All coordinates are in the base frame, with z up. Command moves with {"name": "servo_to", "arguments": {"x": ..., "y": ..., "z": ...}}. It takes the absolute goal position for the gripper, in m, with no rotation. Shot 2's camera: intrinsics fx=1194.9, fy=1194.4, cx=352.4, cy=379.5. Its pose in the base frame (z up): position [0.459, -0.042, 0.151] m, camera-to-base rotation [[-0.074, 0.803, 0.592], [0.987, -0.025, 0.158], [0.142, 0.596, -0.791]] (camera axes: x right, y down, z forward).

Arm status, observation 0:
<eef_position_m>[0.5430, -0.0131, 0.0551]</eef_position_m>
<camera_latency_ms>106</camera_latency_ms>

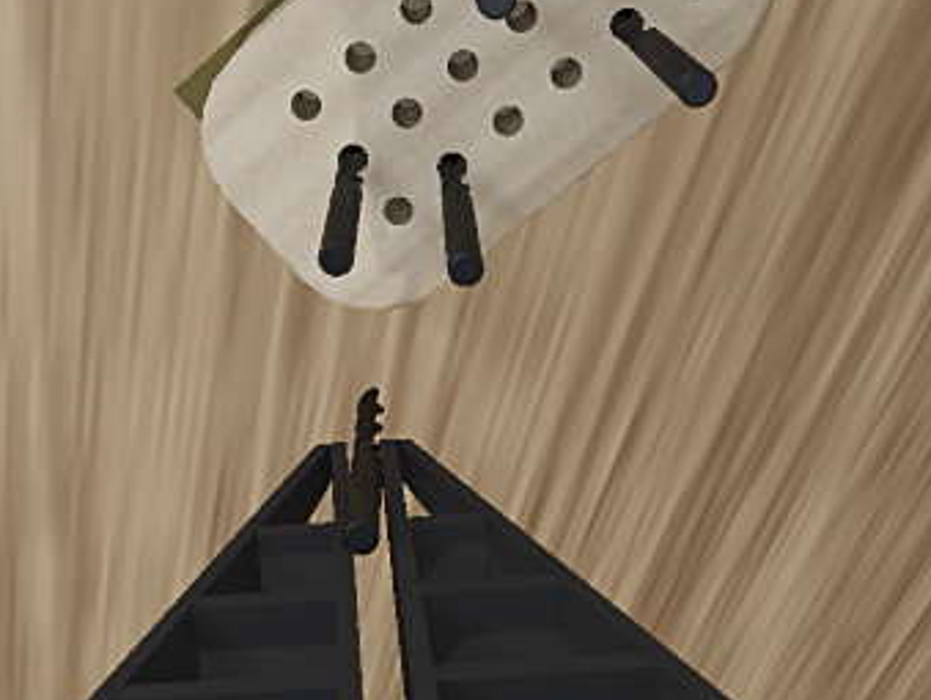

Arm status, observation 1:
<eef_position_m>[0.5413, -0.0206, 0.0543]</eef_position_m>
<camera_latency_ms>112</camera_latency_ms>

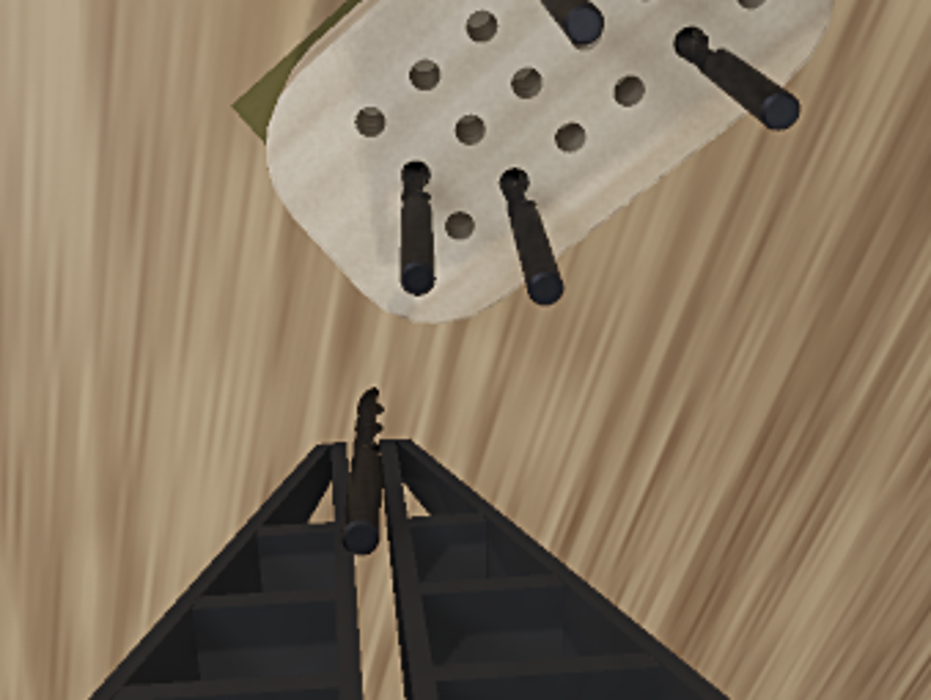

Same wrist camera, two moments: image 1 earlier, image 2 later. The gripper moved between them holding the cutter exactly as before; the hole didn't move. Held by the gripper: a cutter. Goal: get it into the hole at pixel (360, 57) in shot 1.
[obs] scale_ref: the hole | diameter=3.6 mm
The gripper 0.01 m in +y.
{"name": "servo_to", "arguments": {"x": 0.5413, "y": -0.0106, "z": 0.0543}}

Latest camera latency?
112 ms

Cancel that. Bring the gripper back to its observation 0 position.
{"name": "servo_to", "arguments": {"x": 0.5430, "y": -0.0131, "z": 0.0551}}
